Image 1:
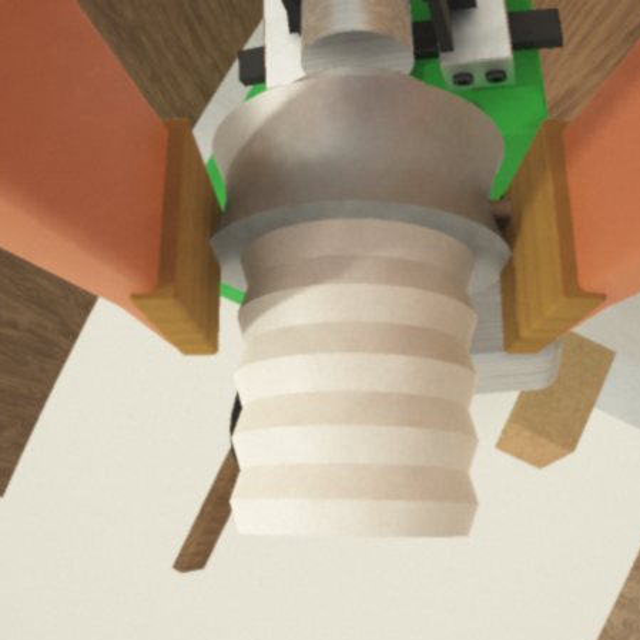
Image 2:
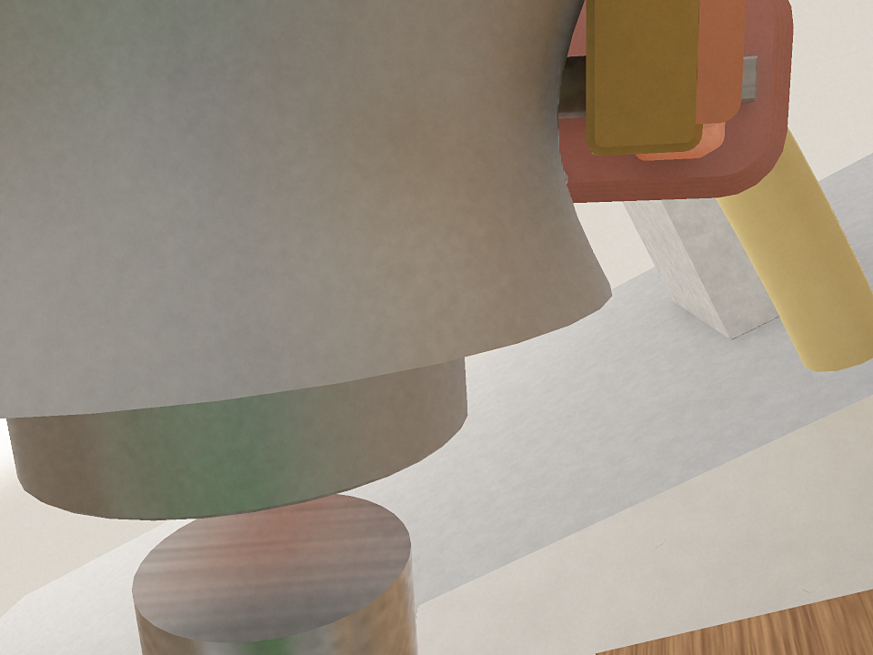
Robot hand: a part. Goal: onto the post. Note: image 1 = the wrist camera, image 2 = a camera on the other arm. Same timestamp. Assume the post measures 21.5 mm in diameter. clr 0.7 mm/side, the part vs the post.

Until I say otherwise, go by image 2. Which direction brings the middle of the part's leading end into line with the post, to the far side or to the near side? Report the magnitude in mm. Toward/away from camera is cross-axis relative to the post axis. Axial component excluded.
Far side, 0.4 mm

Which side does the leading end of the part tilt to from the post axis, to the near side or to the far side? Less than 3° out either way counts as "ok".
ok

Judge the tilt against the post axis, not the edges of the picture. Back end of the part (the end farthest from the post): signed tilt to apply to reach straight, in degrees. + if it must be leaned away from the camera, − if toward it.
-2.0°

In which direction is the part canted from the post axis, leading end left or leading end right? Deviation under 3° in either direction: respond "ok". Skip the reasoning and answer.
ok
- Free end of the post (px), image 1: [357, 63]
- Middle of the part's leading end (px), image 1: [358, 113]
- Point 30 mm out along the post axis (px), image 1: [360, 204]
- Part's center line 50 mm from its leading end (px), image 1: [356, 379]
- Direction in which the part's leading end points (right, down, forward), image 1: [0.02, -0.99, 0.16]
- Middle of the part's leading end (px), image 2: [258, 424]
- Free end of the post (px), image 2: [276, 553]
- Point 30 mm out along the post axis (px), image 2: [234, 168]
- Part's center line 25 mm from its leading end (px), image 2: [217, 77]
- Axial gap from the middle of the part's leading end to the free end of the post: 11.2 mm
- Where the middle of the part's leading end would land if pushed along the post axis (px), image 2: [273, 557]
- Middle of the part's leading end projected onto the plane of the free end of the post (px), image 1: [357, 64]

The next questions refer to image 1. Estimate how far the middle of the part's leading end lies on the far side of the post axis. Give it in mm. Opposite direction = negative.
0.5

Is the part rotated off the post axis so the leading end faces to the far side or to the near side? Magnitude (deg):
Far side, 1.6°
